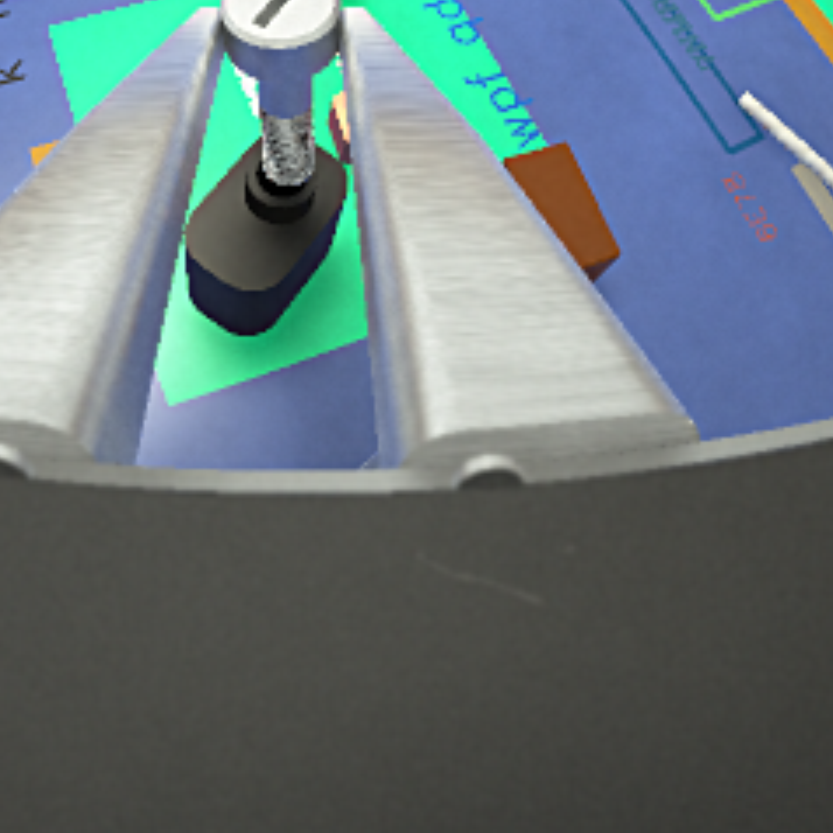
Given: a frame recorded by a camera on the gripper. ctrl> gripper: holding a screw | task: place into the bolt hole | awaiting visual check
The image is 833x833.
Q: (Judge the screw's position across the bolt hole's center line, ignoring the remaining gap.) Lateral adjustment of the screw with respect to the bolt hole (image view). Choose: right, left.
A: Left
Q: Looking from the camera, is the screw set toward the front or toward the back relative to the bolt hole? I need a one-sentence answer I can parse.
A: It is set toward the front.
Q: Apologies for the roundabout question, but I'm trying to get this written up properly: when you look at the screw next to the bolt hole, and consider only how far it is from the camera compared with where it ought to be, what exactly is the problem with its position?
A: It's too close to the camera
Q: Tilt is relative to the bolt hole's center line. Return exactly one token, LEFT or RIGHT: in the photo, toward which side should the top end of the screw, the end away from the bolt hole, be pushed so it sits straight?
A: RIGHT
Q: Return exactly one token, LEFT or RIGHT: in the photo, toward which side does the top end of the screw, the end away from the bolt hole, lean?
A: LEFT
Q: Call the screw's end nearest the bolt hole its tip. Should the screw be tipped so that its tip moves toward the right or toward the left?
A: Its tip should move toward the left.
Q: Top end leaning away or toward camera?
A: away
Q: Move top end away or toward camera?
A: toward
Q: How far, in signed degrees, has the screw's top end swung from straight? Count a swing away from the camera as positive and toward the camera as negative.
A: +5.6°
